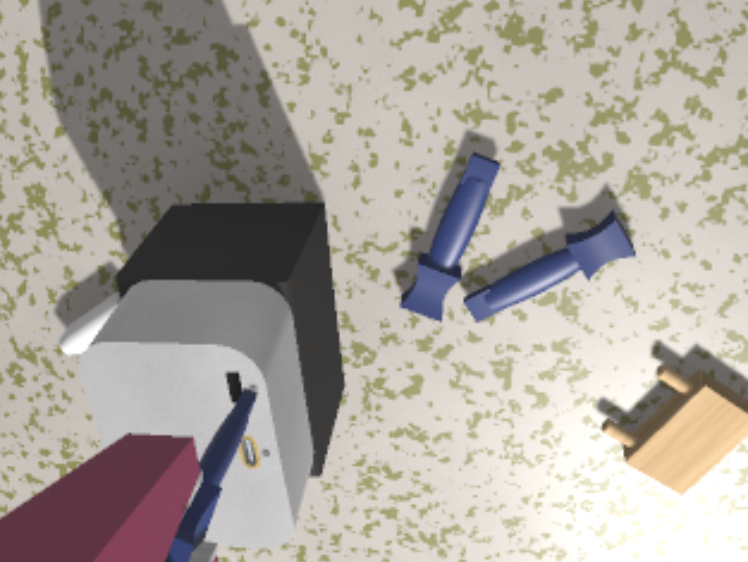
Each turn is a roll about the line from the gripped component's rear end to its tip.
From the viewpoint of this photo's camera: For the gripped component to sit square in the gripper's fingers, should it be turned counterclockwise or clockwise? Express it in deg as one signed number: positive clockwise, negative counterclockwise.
-25
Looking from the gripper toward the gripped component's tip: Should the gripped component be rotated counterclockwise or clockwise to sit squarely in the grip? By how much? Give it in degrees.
25° counterclockwise
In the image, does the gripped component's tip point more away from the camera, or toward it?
away
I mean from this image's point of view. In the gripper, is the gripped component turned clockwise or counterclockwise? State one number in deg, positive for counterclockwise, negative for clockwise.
-25
